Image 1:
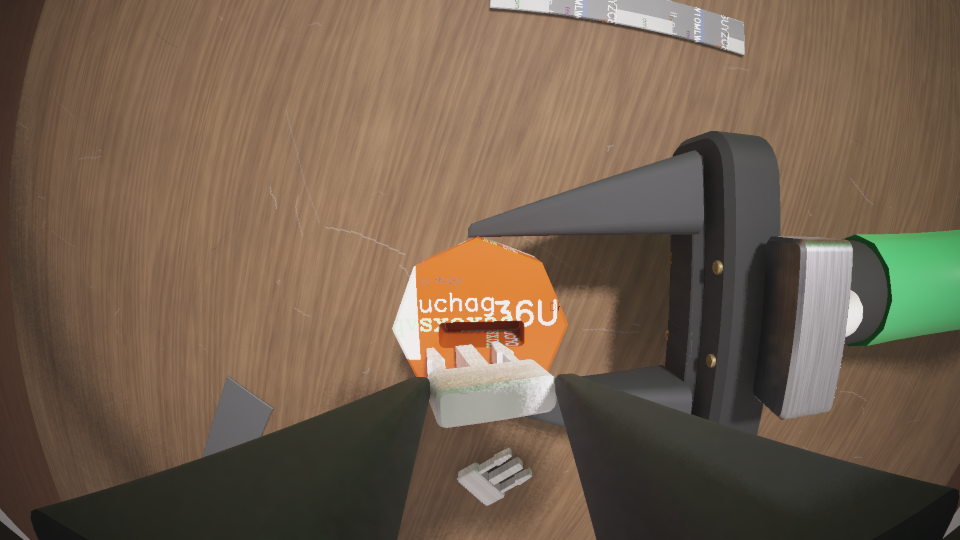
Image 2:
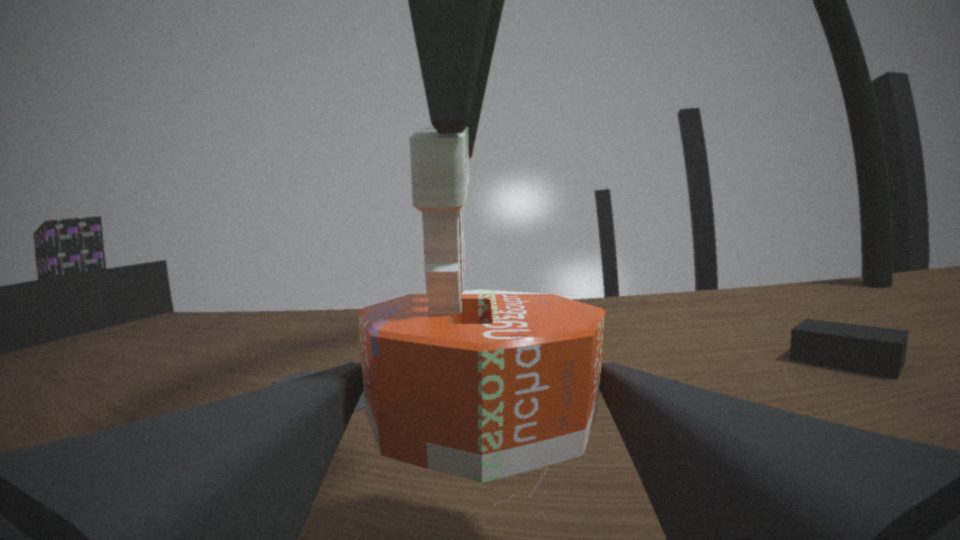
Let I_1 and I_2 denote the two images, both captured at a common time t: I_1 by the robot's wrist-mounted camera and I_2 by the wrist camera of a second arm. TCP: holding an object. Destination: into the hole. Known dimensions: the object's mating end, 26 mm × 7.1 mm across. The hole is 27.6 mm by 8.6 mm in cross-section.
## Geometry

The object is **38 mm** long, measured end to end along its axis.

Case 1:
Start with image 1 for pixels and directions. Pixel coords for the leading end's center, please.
(463, 355)

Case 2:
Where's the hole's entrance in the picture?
(481, 334)

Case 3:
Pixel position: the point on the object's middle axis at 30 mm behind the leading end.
(490, 391)

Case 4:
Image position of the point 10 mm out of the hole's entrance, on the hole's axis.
(481, 343)

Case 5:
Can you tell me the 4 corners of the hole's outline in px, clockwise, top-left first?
(438, 322), (524, 320), (524, 346), (439, 348)

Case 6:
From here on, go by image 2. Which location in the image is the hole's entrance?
(472, 309)

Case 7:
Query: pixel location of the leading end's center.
(448, 290)

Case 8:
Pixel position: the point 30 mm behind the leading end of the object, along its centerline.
(443, 162)

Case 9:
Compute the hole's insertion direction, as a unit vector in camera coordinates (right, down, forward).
[0.00, 0.99, 0.11]

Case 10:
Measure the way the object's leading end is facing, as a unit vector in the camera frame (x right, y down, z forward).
[0.01, 0.92, 0.38]

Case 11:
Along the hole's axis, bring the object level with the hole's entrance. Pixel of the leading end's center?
(448, 304)

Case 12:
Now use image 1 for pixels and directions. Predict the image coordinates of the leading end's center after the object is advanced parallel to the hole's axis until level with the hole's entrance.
(464, 352)

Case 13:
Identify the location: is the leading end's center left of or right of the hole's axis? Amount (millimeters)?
left, 5 mm

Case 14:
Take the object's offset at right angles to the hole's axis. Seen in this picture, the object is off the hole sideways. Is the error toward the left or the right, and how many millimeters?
Toward the left, 5 mm

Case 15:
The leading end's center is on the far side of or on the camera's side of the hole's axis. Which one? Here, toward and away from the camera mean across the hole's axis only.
far side

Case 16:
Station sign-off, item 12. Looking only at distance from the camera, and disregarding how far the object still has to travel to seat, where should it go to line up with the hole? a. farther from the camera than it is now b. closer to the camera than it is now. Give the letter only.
b

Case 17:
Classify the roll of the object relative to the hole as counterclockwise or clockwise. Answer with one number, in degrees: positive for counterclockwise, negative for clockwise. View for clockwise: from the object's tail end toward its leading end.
0

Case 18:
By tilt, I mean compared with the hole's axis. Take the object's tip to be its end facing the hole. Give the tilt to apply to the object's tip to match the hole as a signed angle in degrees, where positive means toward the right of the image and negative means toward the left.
+16°

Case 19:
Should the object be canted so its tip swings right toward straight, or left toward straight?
Right

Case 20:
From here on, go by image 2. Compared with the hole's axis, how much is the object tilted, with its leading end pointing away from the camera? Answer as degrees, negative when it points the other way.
16

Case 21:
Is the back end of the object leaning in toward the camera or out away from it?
toward
